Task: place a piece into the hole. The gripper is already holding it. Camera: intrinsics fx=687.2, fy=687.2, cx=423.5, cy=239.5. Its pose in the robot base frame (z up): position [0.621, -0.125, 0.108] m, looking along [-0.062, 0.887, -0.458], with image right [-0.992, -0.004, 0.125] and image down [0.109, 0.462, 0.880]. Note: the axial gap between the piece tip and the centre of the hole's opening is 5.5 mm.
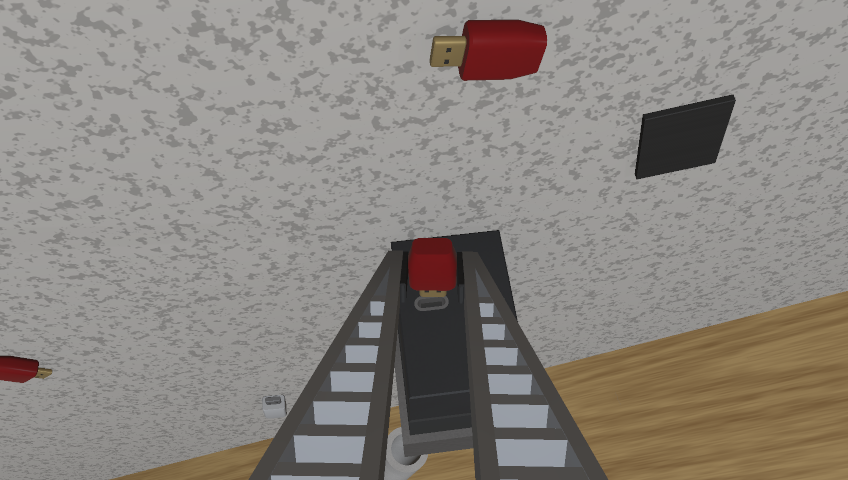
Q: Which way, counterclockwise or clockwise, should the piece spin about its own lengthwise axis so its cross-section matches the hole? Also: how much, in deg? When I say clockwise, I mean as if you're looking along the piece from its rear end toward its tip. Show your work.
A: Across its tip, its midline runs from (419, 293) to (446, 294)
Matched to the hole, that would run from (419, 295) to (446, 292)
So it's rolled about 8° clockwise
So: Counterclockwise, 8 deg
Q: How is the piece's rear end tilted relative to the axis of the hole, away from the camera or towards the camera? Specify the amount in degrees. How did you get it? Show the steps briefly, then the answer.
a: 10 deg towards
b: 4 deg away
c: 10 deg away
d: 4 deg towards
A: If it were straight, the piece would be seen about 23° from end-on
It's seen about 33° from end-on
Its rear end leans 33 - 23 = 10° away from the camera, so its tip points towards the camera
So: c
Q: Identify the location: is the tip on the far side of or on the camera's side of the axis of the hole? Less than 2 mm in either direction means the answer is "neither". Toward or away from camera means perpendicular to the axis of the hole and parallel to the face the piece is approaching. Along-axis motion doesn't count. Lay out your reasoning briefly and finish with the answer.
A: Tip at (432, 293), hole at (431, 302)
Gap along the axis ≈ 5.5 mm
Pushed straight in, it lands at (432, 300)
Its miss has a component of 1.8 px away from the camera
Scale that way ≈ 2.94 px/mm
Offset = 1.8 / 2.94 = 0.6 mm
So: neither
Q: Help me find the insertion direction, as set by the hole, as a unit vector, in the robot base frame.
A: [0.00, 1.00, 0.00]
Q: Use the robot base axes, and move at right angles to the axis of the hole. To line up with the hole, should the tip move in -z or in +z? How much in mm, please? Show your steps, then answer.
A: Move right ≈ -0.3 mm, along [-0.99, 0.00, 0.17]
Move away from the camera ≈ -0.6 mm, along [-0.17, 0.00, -0.99]
z: -0.3 × 0.17 + -0.6 × -0.99 = 0.5 mm
So: +z, 0.5 mm
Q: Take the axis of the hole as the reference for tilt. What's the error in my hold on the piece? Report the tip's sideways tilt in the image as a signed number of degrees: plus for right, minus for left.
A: 2°
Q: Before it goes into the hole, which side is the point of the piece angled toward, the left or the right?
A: It's angled toward the right.
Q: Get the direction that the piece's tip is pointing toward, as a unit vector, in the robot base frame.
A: [0.00, 0.98, 0.18]
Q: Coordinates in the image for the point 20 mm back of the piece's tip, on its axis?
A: (432, 255)
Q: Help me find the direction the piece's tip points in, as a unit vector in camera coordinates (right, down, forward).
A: [0.02, 0.61, 0.79]
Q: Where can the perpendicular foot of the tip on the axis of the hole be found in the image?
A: (431, 295)
